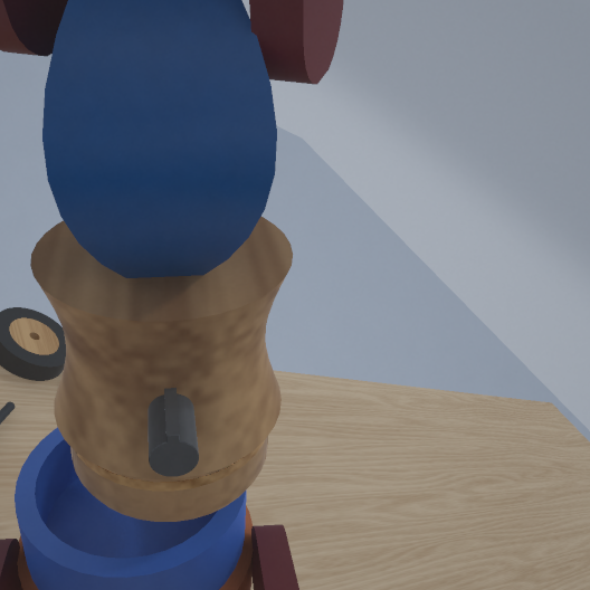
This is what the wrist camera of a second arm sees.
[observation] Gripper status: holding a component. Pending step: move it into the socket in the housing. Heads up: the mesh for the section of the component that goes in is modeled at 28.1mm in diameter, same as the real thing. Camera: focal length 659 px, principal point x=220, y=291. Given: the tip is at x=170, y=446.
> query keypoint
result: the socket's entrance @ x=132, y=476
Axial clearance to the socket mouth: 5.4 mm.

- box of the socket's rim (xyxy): [35, 412, 227, 557]
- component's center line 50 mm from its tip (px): x=158, y=104
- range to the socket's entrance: 10.3 cm
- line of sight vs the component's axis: 45.2°
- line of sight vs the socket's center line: 43.8°
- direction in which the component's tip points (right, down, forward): [-0.01, 0.85, 0.53]
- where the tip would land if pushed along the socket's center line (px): x=171, y=473
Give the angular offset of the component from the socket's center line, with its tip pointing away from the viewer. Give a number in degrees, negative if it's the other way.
0.7
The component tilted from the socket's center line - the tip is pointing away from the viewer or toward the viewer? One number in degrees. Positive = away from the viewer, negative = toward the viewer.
0.7
